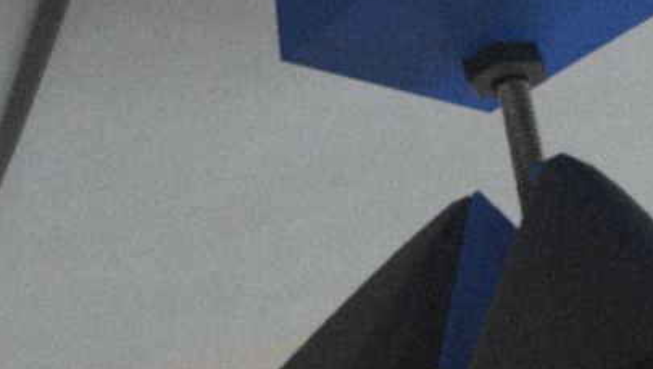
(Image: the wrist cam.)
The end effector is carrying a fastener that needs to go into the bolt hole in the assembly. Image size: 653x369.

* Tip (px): [513, 87]
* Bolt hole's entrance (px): [508, 82]
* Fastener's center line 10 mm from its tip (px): [525, 144]
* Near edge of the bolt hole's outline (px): [507, 73]
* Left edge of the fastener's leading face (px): [497, 90]
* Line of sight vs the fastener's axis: 59°
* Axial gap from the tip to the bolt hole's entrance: 0.2 cm
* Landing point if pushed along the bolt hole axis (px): [511, 76]
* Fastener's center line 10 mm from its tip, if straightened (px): [526, 147]
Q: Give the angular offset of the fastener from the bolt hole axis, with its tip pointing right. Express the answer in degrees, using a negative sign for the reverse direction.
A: 1
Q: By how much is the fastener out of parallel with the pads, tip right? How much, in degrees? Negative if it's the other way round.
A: -2
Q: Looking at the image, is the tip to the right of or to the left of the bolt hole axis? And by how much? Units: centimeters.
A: 0.1 cm right
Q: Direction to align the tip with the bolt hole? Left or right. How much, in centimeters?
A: 0.1 cm left
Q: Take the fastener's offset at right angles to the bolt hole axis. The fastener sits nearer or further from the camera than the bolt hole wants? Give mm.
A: Nearer, 2 mm.
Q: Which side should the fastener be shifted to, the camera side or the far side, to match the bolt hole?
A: The far side, 2 mm.
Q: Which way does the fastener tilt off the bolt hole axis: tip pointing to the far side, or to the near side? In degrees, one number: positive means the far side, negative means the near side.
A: 5
